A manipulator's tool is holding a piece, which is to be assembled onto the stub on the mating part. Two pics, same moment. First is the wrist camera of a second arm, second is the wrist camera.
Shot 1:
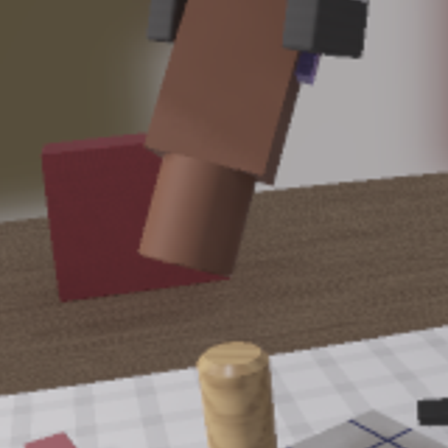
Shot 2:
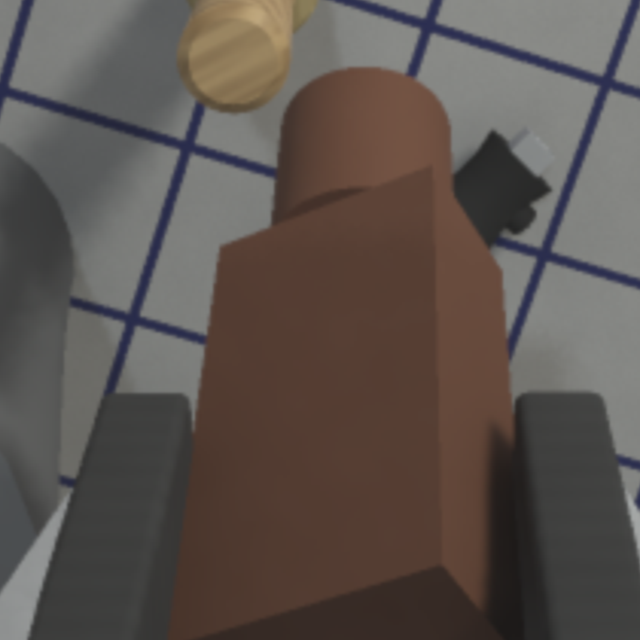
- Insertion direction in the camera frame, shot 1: [0.01, 0.95, 0.30]
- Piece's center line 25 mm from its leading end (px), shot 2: (359, 324)
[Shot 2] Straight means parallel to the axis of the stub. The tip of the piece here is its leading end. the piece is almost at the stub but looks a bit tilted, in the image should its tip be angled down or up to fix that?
its tip should be angled down.
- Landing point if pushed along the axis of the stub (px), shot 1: (191, 327)
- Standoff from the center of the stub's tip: 11.3 mm
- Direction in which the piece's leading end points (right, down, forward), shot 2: [0.01, -0.58, 0.81]
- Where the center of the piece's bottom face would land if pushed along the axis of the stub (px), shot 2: (361, 105)
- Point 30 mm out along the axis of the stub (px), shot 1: (217, 168)
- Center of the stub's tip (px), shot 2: (233, 61)
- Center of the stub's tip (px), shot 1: (232, 353)
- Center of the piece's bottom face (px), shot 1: (185, 265)
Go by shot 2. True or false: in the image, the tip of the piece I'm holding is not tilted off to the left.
True
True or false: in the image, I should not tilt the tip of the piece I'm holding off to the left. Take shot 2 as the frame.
False
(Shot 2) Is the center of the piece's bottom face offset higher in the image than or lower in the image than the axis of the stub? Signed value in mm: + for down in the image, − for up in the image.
+4.8
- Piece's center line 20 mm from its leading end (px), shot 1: (214, 151)
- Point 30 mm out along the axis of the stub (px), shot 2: (215, 134)
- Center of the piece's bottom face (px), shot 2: (365, 132)
